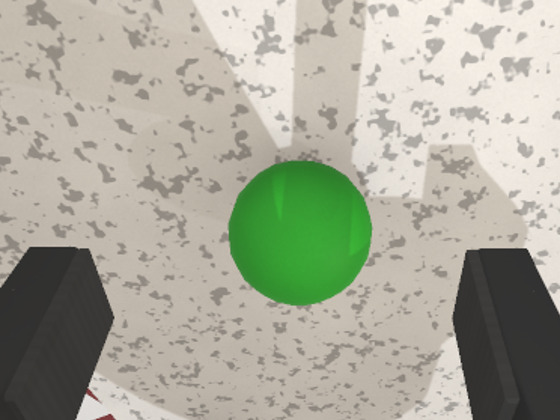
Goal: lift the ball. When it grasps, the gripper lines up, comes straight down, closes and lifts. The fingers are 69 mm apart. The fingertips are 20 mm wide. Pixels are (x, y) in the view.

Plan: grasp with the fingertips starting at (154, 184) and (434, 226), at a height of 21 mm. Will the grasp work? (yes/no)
yes
